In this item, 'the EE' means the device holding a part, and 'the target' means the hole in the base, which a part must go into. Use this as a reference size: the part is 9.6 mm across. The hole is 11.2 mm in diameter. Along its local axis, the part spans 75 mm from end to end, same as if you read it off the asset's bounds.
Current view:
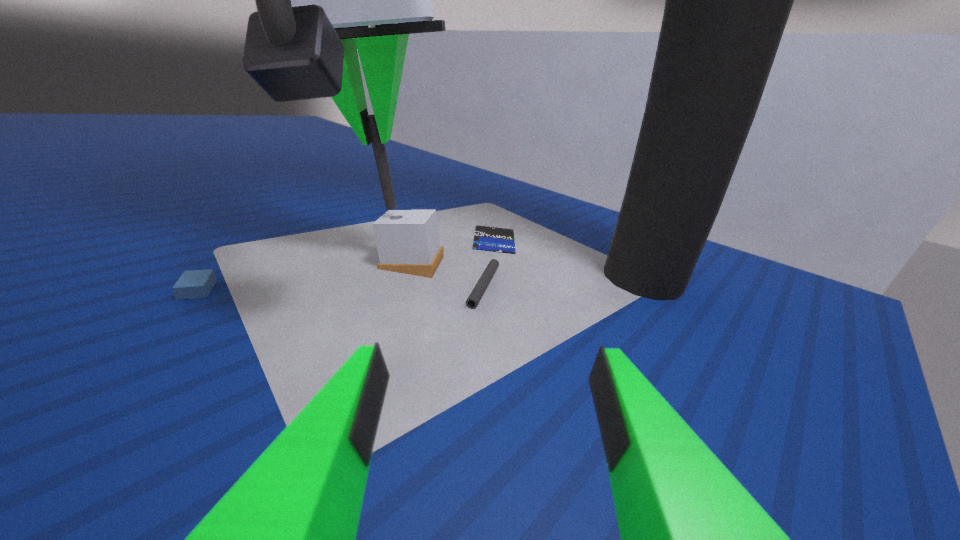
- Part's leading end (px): (391, 207)
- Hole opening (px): (396, 217)
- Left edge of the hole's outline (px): (389, 218)
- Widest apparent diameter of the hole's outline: 13 px
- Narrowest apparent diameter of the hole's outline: 4 px
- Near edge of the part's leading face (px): (391, 209)
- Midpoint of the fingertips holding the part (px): (377, 142)
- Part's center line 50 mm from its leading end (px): (379, 149)
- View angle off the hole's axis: 72.8 degrees
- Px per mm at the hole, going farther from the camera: 0.3
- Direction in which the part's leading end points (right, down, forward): [0.06, 0.83, 0.56]
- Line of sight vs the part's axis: 67.8 degrees
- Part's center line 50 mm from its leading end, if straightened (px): (380, 148)
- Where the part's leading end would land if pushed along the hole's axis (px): (392, 216)
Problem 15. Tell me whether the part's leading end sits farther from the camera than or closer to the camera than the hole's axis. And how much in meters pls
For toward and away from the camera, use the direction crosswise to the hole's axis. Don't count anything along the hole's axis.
Unclear from this view: probably between 0.006 m closer and 0.006 m farther. A closer look or another angle would help.
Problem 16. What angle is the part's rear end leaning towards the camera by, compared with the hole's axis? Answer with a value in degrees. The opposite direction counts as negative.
6.6
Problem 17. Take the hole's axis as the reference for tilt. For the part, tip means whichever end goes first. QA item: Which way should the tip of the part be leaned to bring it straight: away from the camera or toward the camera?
The tip should be leaned 6.6° toward the camera.
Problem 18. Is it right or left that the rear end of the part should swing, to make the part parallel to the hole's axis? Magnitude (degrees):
Right, 1.5 degrees
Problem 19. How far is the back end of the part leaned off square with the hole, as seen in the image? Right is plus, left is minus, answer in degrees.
-1.5°
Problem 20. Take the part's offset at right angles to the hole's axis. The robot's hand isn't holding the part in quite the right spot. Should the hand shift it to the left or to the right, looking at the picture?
It should shift it to the right.
